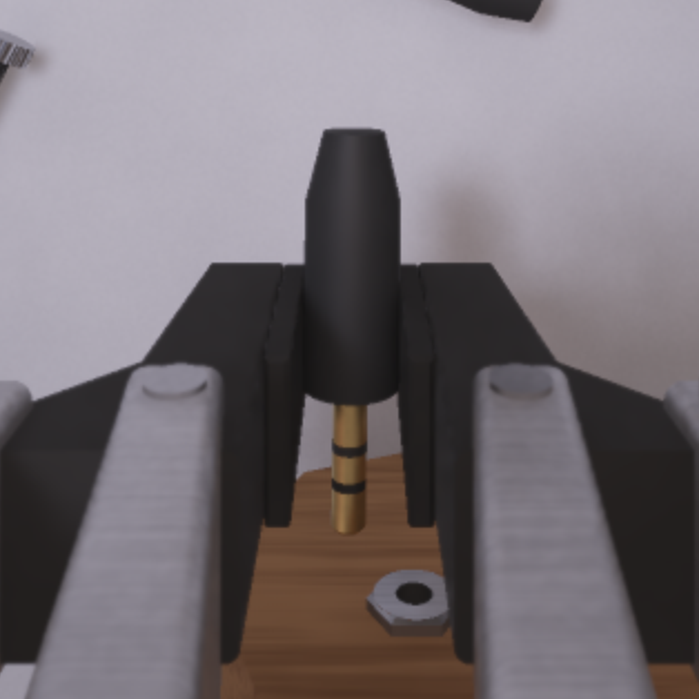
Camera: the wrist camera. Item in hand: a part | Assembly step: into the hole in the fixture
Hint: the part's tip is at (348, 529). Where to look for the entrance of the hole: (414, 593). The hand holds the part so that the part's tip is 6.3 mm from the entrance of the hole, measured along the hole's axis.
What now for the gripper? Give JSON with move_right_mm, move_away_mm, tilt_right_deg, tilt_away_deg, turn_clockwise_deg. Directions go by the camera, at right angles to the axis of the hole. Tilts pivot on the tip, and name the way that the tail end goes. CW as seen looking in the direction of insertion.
{"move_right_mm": 6.6, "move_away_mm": 0.2, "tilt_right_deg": -1, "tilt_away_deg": 0, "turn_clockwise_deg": 0}
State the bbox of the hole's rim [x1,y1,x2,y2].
[395, 582, 433, 605]
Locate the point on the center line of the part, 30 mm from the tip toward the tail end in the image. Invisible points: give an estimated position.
(352, 224)
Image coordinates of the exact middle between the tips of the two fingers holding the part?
(351, 329)
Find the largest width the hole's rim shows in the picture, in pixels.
38 px
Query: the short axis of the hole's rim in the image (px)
23 px
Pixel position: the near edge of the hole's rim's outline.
(414, 605)
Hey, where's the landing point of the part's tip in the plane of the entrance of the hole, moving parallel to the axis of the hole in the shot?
(348, 594)
